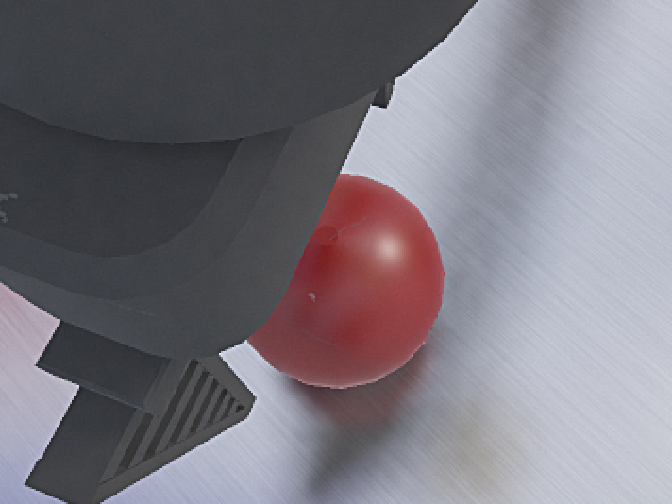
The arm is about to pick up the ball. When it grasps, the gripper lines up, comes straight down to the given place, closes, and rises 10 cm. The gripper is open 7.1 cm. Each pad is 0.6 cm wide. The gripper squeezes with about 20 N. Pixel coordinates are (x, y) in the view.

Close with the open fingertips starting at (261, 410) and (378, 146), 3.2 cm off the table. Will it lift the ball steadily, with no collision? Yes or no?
Yes
